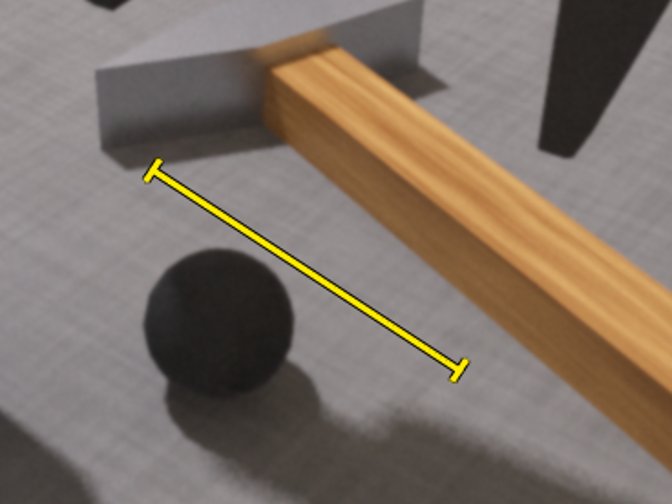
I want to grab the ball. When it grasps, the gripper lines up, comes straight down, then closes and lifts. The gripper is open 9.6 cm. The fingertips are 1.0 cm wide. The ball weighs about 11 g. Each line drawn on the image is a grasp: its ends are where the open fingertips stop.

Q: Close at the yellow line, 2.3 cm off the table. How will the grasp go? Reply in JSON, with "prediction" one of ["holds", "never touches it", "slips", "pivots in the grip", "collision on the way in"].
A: {"prediction": "never touches it"}
